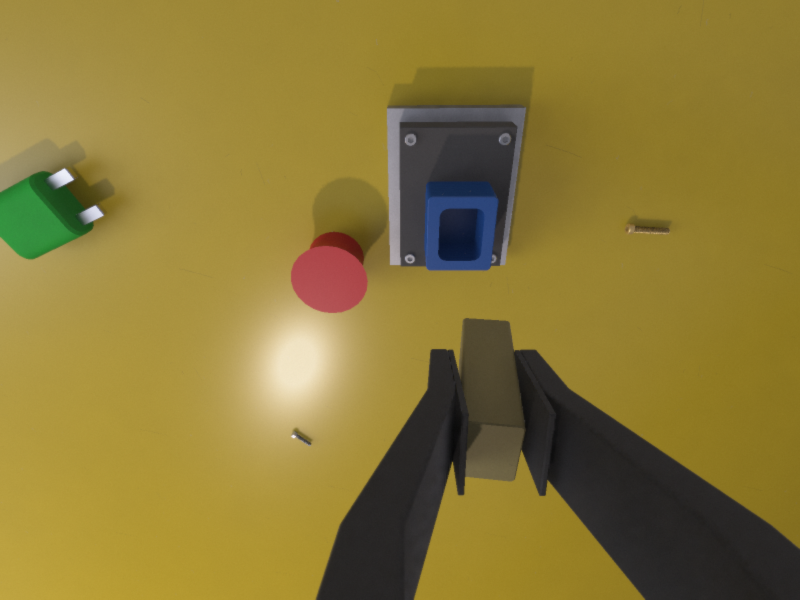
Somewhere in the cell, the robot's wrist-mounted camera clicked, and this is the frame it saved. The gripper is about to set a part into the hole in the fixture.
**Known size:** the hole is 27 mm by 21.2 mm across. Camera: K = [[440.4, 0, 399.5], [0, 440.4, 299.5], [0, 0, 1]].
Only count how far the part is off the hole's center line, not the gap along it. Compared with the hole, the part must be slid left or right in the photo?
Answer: Right
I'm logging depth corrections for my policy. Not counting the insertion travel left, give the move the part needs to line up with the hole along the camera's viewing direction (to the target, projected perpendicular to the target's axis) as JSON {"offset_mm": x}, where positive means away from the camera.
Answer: {"offset_mm": -6.0}
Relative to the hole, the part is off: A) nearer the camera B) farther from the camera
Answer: B
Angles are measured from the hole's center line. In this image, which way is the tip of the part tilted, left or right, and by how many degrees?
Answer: Right, 6 degrees
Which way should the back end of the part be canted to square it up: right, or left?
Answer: It should be canted right.
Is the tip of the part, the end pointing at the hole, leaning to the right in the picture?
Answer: Yes
